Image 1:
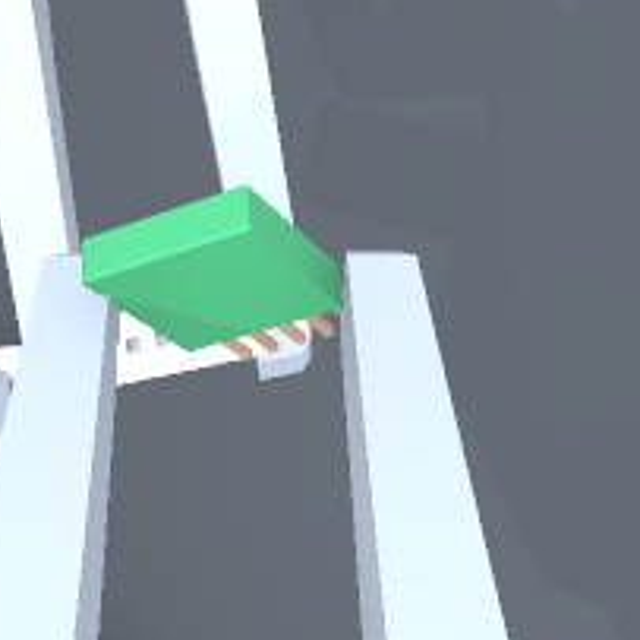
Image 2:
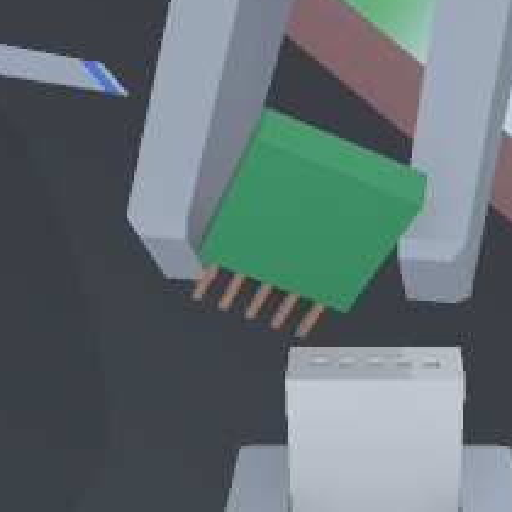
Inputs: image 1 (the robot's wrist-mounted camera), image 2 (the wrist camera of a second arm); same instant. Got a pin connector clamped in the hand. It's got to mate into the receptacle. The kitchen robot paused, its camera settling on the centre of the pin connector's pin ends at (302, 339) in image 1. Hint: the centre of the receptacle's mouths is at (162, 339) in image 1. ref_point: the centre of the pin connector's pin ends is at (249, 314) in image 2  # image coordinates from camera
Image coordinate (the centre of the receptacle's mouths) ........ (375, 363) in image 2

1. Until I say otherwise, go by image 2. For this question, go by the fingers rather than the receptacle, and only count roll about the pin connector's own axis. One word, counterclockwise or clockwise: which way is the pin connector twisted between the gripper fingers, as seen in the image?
counterclockwise

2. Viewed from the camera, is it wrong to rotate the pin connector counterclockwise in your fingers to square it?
Yes

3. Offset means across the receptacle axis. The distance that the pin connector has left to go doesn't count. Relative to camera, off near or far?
Far

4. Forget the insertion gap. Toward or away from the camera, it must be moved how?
Toward the camera

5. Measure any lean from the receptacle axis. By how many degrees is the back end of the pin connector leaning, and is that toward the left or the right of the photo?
22°, toward the right.

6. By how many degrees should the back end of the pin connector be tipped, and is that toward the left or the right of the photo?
22°, toward the left.

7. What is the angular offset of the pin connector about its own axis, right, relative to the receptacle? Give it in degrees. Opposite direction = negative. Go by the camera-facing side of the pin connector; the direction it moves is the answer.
-2

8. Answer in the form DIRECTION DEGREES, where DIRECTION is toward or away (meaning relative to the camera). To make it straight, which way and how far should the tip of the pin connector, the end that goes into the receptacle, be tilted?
toward 27

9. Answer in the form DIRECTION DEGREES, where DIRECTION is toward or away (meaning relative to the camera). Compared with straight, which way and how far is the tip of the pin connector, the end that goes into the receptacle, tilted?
away 27
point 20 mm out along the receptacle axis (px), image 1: (148, 333)
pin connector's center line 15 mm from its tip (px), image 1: (214, 273)
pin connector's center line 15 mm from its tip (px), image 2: (308, 216)
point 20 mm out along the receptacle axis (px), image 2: (375, 155)
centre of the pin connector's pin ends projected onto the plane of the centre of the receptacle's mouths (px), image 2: (251, 349)
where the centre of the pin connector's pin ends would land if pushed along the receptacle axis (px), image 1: (300, 340)

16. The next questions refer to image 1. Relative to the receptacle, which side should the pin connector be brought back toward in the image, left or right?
Left

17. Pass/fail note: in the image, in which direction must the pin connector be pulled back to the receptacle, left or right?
Left
